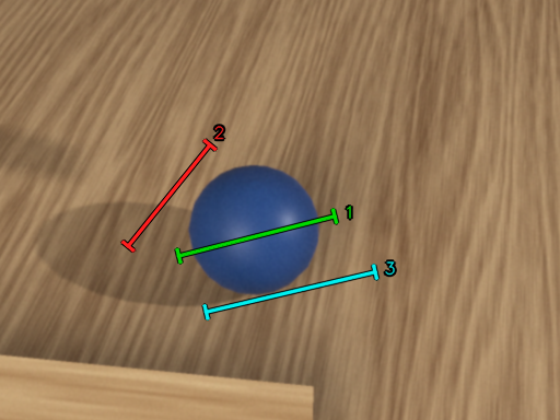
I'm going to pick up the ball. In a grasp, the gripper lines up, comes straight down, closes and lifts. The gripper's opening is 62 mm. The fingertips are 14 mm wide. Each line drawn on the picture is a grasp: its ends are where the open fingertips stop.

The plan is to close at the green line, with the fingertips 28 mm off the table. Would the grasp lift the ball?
Yes.
